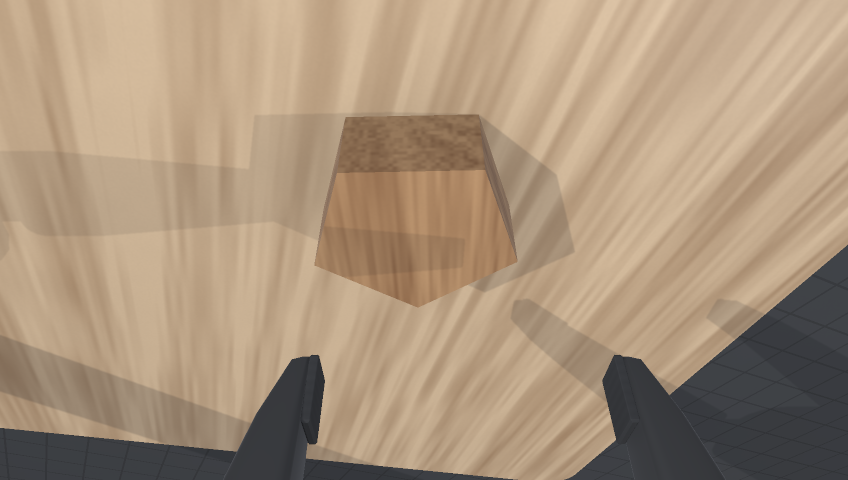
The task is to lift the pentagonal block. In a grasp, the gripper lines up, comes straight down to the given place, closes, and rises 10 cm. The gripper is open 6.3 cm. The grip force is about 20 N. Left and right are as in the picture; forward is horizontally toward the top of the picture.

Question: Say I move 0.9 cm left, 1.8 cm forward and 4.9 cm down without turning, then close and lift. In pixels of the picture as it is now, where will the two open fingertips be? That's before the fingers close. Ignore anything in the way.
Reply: (299, 162) and (544, 163)

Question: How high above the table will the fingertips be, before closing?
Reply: 0.6 cm

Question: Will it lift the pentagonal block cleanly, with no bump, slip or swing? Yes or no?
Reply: Yes

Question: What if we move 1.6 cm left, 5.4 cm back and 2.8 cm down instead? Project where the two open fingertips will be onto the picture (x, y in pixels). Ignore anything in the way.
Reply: (303, 378) and (498, 378)

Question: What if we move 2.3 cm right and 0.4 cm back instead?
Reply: (424, 375) and (703, 375)

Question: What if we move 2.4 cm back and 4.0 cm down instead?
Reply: (348, 291) and (558, 291)
